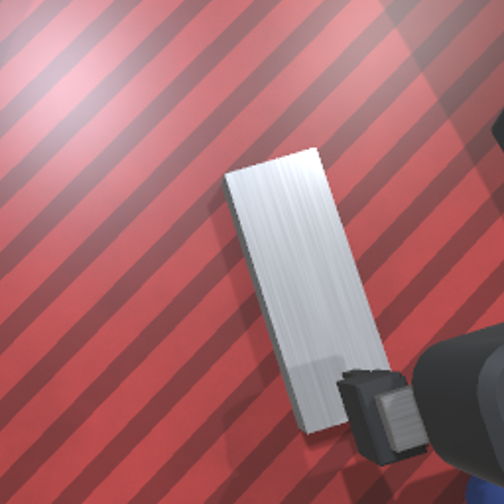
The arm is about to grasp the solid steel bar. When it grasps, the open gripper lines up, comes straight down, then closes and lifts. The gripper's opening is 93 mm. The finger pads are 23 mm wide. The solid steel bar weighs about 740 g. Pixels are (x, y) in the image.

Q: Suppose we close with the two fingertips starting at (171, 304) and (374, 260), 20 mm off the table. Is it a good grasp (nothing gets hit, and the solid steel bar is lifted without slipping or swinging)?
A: No
